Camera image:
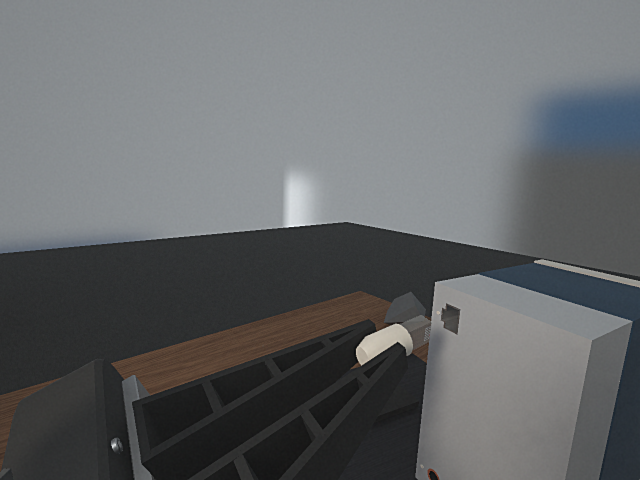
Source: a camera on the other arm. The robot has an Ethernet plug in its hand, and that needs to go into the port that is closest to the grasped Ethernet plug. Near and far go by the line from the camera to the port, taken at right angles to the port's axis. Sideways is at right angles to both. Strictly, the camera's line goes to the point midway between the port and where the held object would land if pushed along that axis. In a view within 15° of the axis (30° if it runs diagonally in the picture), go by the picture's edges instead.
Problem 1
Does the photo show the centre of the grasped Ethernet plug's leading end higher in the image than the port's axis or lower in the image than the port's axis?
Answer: Lower
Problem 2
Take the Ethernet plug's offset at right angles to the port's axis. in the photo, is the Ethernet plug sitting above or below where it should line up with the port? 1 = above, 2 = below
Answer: 2
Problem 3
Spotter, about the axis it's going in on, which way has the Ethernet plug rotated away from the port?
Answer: Clockwise
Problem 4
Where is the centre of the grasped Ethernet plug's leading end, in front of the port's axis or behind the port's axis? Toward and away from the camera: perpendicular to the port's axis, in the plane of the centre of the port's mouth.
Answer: In front
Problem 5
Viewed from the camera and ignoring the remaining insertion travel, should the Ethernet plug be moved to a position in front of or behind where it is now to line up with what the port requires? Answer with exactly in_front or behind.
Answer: behind
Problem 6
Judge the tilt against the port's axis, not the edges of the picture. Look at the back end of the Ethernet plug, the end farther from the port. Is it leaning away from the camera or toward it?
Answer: Away
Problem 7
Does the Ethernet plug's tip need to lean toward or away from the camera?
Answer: It needs to lean away from the camera.
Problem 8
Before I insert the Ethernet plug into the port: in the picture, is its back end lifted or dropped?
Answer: Dropped
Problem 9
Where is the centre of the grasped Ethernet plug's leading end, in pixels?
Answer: [425, 328]
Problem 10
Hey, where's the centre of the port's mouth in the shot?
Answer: [451, 318]
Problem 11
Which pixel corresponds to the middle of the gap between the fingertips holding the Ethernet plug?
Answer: [387, 342]
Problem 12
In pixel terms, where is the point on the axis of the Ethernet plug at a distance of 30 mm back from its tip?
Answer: [376, 350]
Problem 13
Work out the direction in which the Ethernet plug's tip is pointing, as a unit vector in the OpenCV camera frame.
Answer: [0.86, -0.20, 0.48]
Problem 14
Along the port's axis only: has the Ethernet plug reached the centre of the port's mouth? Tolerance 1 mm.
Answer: No
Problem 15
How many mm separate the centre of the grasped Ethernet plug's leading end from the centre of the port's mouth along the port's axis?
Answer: 21 mm
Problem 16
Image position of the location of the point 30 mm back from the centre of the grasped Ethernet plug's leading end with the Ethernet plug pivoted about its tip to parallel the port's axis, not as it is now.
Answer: [376, 341]
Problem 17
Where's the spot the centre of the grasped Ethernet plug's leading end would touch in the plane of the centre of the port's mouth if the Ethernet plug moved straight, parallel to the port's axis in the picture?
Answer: [455, 319]
